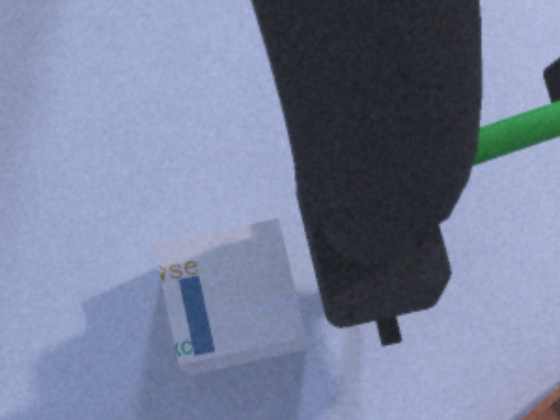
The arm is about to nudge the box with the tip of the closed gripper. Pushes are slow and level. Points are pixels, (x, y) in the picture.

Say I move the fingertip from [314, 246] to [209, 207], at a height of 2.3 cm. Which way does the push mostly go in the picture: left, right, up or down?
left

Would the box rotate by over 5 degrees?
Yes
